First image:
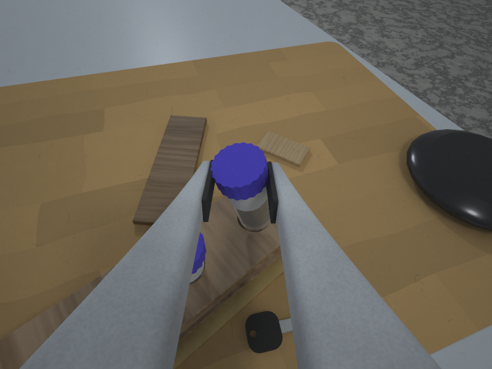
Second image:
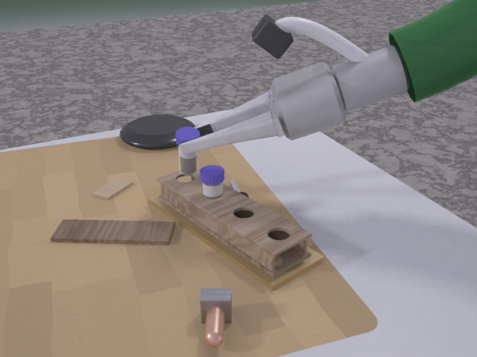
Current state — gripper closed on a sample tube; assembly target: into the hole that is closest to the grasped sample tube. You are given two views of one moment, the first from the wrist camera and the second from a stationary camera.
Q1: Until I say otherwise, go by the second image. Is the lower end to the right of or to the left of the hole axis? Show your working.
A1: Lower end at (188, 170), hole at (185, 177)
Gap along the axis ≈ 8.4 mm
Pushed straight in, it lands at (188, 177)
Its miss has a component of 3.4 px to the right
Scale that way ≈ 0.93 px/mm
Offset = 3.4 / 0.93 = 3.7 mm
So: Right
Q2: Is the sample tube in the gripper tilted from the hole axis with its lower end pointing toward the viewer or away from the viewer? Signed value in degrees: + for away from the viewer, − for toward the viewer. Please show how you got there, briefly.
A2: If it were straight, the sample tube would be seen about 64° from end-on
It's seen about 50° from end-on
Its upper end leans 64 - 50 = 14° toward the viewer, so its lower end points away from the viewer
So: 14
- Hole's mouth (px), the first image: (253, 217)
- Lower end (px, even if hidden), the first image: (256, 215)
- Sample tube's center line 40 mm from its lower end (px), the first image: (242, 175)
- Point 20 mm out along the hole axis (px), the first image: (255, 199)
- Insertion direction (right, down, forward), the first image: [-0.03, 0.60, 0.80]
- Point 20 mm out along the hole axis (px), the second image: (184, 161)
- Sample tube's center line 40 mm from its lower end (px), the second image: (187, 140)
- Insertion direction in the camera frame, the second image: [0.01, 0.89, 0.46]
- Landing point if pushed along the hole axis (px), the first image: (255, 222)
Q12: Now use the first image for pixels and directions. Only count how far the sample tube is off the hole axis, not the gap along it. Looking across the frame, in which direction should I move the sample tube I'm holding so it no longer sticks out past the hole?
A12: To the left.
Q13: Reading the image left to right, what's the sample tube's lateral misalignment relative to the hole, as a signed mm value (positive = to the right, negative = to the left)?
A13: +1.3 mm
